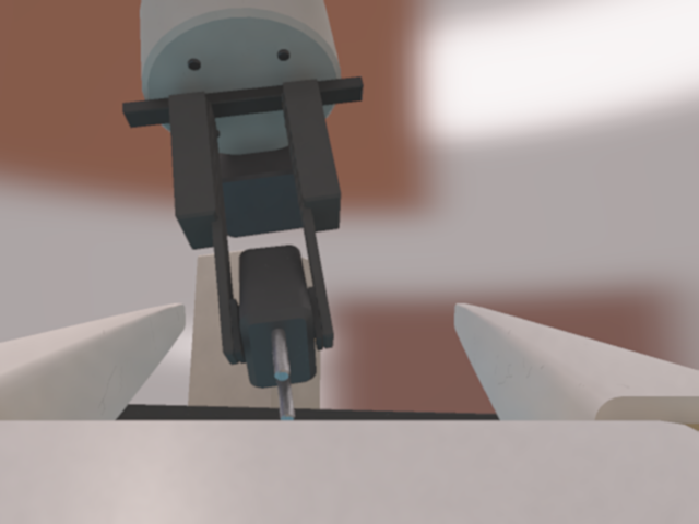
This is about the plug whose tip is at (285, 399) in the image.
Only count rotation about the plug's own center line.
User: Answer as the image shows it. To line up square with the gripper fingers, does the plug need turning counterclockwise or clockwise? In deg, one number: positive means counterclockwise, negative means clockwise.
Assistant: 3

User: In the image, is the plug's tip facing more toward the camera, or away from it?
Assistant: toward
